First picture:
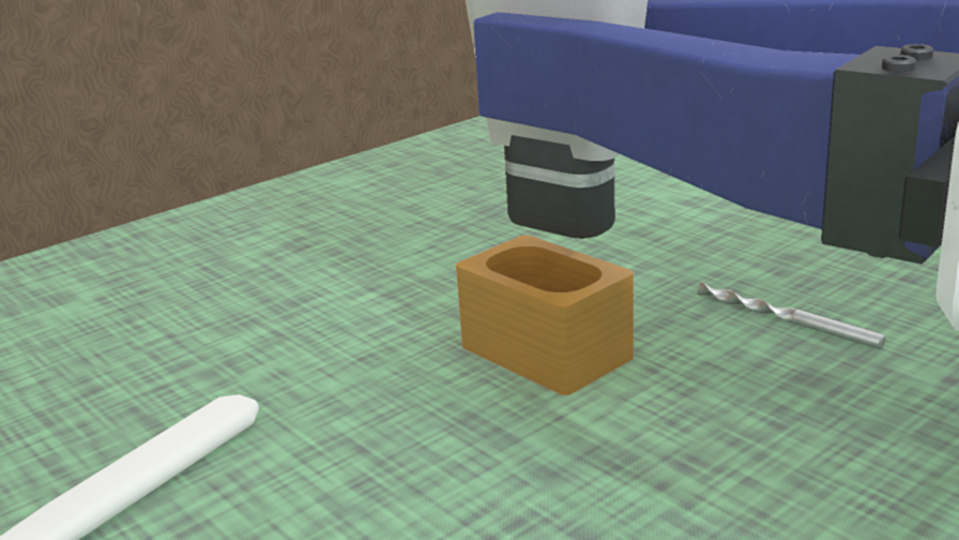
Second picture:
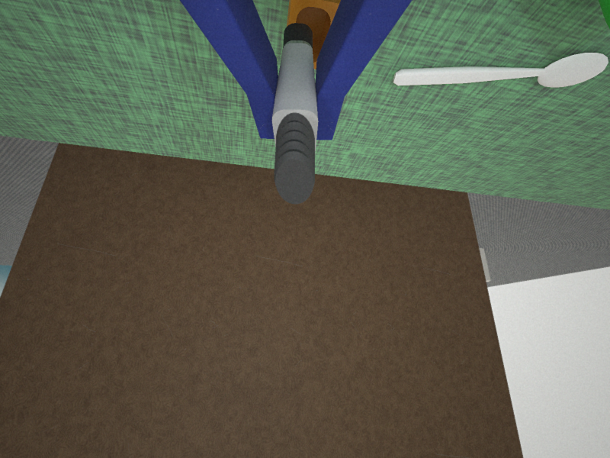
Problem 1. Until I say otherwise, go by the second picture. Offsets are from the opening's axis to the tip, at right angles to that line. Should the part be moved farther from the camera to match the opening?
Yes
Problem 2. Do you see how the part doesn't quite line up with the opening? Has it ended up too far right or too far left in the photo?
It's ended up too far left.
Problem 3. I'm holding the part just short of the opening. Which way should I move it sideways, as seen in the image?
Right.
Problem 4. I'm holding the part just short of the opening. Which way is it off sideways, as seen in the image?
Left.
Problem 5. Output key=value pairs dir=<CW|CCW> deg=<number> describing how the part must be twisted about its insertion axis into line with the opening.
dir=CW deg=9
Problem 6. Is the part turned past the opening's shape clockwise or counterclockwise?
counterclockwise
